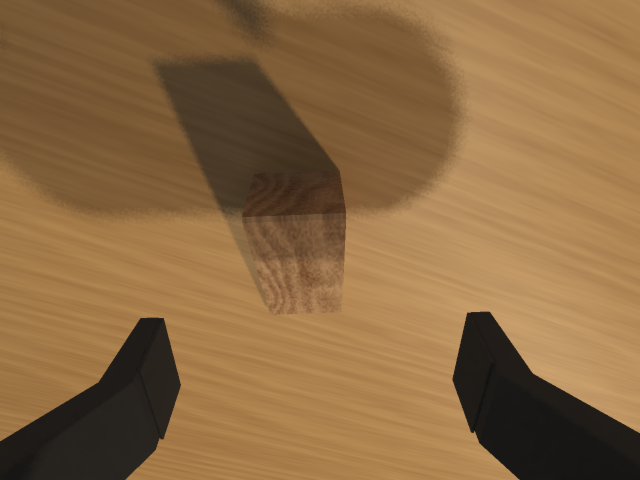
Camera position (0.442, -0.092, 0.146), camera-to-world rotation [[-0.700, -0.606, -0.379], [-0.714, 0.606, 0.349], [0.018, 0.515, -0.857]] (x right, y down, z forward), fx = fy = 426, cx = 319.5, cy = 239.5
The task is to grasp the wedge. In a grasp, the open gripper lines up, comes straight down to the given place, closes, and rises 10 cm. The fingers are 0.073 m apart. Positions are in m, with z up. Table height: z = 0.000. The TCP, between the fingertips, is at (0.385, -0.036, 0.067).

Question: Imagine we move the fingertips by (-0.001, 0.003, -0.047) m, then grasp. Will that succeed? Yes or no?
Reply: Yes

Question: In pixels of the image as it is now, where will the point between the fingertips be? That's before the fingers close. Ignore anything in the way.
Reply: (310, 259)
